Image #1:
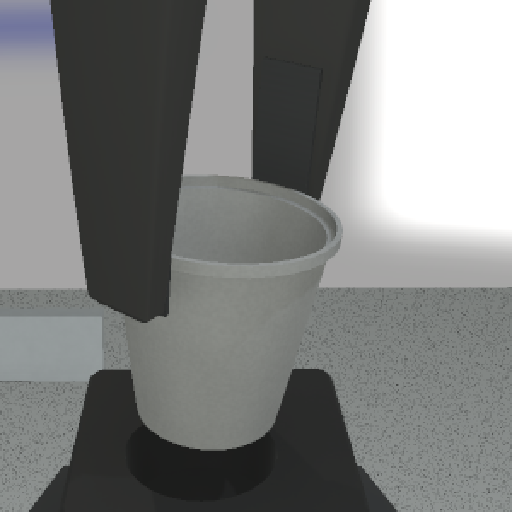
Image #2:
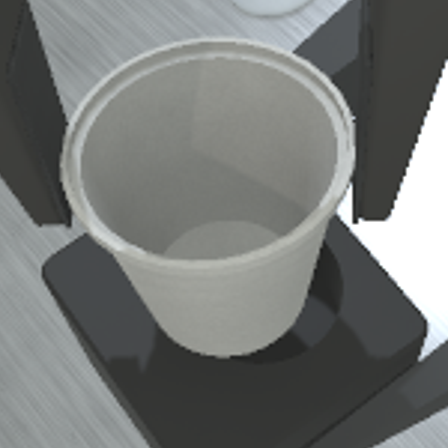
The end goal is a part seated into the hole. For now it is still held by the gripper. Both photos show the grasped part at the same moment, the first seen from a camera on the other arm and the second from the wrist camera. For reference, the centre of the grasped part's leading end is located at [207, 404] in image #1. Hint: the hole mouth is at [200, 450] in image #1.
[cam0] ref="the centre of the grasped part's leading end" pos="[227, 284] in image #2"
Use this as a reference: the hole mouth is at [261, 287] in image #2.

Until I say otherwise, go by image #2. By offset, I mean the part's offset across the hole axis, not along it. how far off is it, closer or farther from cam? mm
closer, 2 mm
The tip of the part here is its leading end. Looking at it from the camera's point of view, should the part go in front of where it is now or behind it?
behind
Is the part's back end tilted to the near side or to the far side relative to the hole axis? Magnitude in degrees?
Far side, 4°
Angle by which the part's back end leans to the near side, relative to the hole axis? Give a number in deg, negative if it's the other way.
-4
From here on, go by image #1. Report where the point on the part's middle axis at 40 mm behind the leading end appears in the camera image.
[222, 219]
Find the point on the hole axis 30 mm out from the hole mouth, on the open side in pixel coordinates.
[200, 317]
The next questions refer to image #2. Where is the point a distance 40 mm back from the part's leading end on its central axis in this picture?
[207, 146]
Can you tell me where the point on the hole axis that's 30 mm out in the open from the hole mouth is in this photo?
[254, 206]
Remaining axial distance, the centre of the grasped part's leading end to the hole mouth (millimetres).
7 mm
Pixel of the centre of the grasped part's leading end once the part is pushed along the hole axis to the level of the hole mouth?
[229, 300]
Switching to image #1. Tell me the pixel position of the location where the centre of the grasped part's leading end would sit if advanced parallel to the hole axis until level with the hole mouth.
[207, 432]
